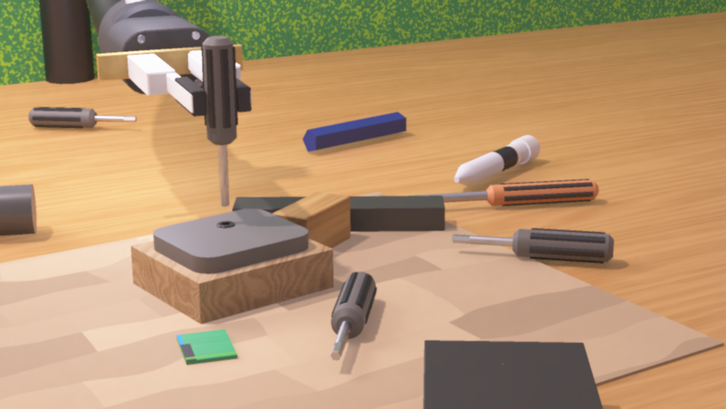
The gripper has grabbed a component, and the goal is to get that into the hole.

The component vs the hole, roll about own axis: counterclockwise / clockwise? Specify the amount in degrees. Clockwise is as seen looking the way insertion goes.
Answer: Hard to tell from this view: somewhere between 56 deg clockwise and 7 deg clockwise. I'd look again from closer, or from another side.

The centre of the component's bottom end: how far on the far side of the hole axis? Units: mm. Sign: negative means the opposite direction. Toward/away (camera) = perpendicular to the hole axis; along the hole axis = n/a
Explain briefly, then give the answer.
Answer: Tip at (224, 205), hole at (225, 223)
Gap along the axis ≈ 9.2 mm
Pushed straight in, it lands at (225, 221)
Its miss has a component of 1.8 px away from the camera
Scale that way ≈ 0.56 px/mm
Offset = 1.8 / 0.56 = 3.2 mm
Answer: +3.2
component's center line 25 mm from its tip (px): (223, 161)
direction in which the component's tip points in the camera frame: [0.01, 0.95, 0.30]
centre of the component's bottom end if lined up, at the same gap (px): (225, 207)
